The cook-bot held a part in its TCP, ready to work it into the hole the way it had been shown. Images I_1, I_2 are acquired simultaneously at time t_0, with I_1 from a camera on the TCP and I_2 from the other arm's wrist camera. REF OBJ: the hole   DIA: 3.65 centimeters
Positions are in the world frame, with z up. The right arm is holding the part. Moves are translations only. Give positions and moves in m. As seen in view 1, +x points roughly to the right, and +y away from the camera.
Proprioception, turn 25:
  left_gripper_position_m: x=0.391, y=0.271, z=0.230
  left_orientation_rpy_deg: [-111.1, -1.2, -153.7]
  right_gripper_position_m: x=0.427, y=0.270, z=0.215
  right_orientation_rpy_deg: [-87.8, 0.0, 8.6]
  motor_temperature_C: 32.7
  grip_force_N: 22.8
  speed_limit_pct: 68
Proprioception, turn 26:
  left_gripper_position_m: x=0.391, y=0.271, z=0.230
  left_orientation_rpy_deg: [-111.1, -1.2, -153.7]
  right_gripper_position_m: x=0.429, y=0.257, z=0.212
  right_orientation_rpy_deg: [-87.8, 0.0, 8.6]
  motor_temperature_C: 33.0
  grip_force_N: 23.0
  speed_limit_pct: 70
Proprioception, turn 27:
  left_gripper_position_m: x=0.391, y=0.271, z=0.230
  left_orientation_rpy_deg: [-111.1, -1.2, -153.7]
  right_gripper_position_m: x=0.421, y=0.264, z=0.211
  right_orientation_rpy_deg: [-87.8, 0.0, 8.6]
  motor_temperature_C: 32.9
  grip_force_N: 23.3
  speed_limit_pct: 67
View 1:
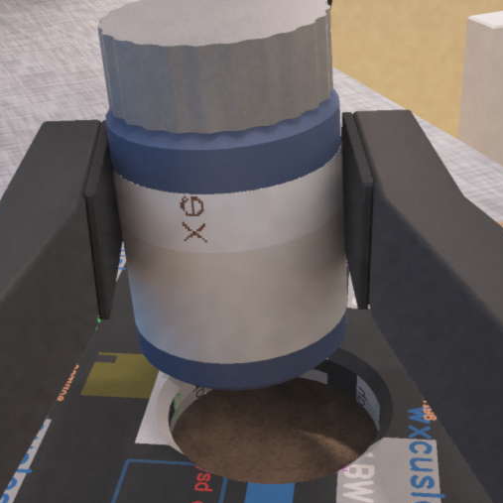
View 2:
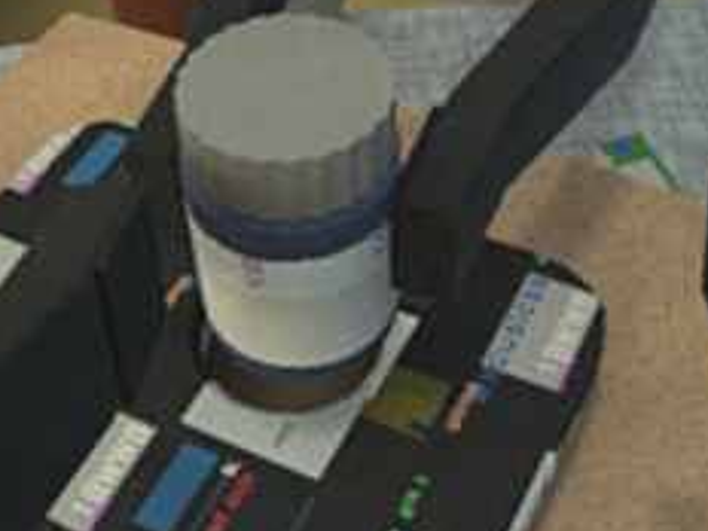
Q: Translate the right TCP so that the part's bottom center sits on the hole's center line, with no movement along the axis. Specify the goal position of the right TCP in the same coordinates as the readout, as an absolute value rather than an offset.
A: x=0.426, y=0.262, z=0.211

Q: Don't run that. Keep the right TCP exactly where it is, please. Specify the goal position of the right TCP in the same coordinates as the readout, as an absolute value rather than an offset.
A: x=0.421, y=0.264, z=0.211
